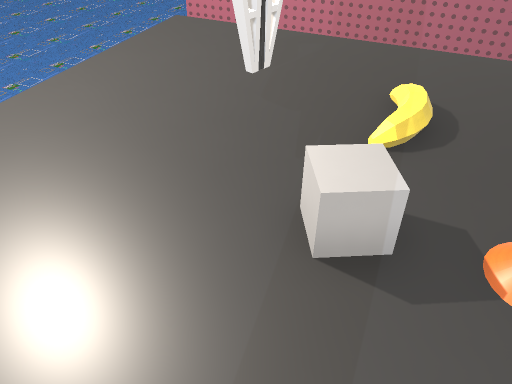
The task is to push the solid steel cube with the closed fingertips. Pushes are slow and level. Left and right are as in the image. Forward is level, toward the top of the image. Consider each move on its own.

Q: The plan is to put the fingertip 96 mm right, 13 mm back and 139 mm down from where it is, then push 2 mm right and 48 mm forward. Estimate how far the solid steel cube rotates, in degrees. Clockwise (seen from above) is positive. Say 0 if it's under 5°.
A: -29

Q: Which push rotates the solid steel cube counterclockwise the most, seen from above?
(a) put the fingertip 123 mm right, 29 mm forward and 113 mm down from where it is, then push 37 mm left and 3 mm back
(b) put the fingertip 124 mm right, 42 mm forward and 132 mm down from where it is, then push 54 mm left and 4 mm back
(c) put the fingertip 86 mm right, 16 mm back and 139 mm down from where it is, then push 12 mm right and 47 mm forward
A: (c)

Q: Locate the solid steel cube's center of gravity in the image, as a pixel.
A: [348, 199]
